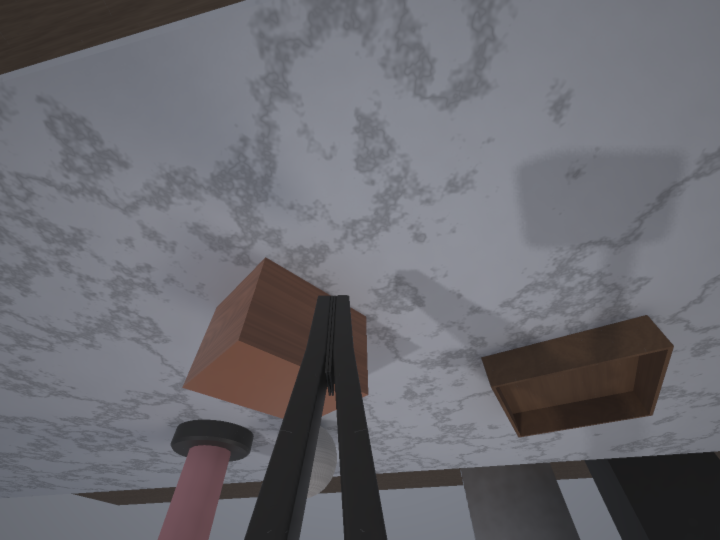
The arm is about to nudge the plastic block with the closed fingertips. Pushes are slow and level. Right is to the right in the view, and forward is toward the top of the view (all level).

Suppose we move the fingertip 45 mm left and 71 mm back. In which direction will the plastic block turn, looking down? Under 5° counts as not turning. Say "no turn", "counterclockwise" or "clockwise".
counterclockwise
